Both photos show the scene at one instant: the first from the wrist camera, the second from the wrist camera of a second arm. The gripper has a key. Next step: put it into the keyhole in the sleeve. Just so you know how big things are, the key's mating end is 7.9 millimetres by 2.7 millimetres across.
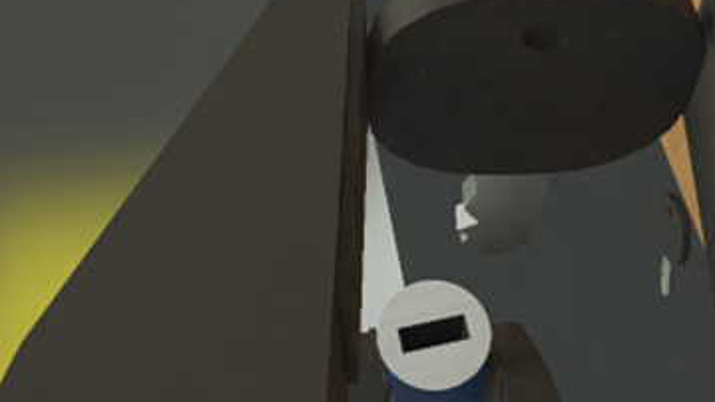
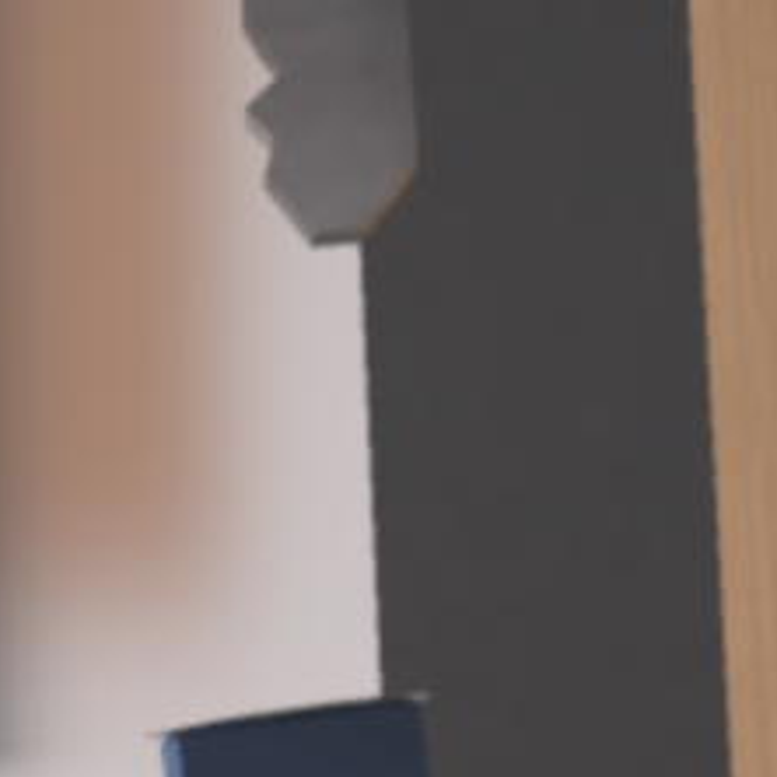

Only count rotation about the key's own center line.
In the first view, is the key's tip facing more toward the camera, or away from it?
away
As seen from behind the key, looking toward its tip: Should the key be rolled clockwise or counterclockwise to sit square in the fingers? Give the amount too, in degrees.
3 degrees clockwise
